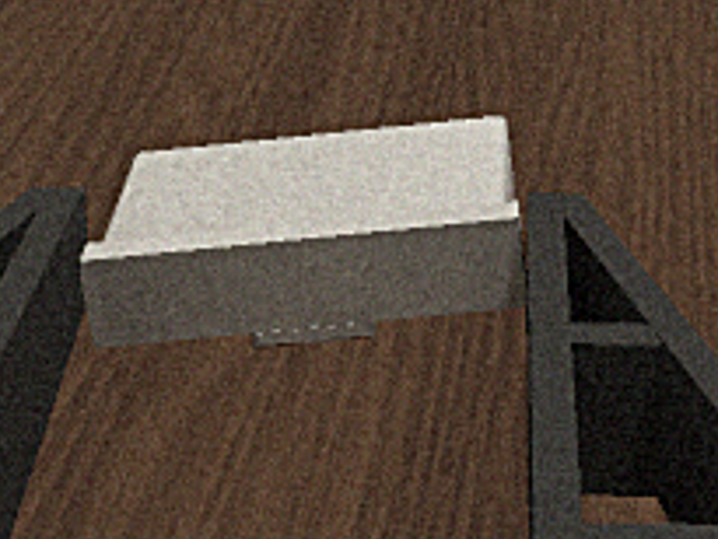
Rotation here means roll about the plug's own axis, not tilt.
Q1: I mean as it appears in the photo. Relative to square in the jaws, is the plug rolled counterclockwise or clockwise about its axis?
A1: Counterclockwise
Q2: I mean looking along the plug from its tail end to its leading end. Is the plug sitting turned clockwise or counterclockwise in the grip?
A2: Counterclockwise
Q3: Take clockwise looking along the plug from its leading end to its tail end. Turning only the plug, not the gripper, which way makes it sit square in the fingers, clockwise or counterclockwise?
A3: Counterclockwise
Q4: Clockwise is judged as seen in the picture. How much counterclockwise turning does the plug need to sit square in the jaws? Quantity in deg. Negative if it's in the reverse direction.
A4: -7
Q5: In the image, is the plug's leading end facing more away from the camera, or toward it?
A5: Away
